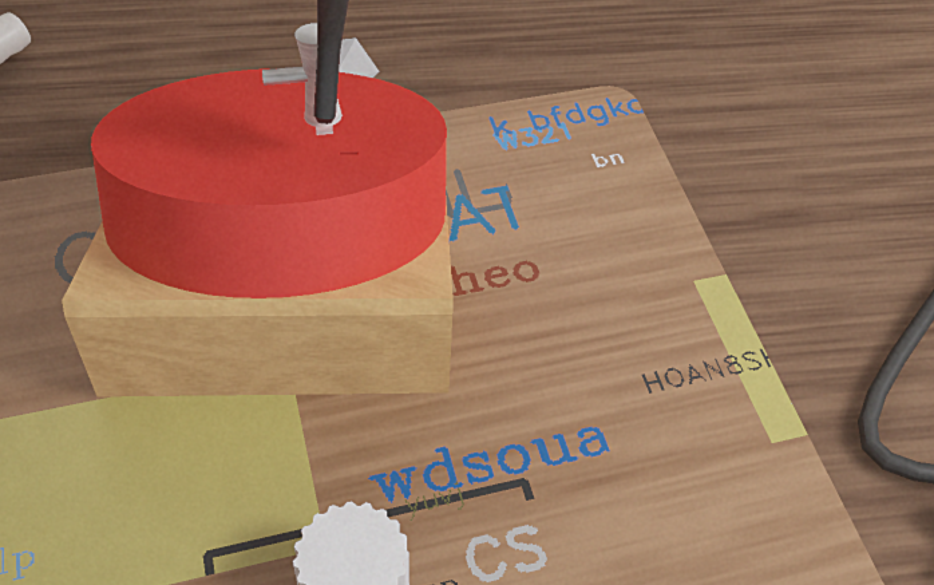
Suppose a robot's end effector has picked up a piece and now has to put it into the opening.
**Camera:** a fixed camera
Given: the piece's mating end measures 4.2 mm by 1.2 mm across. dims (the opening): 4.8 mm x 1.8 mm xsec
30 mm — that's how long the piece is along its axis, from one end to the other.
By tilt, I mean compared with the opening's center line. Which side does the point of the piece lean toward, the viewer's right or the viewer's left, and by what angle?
The viewer's right, 2°
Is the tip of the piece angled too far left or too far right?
Too far right
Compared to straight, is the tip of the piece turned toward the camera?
No
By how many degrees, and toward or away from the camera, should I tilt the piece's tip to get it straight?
15 degrees, toward the camera.
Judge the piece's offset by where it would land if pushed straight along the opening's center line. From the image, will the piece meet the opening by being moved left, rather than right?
No
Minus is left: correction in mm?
6.1 mm
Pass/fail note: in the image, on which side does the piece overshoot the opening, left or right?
Left
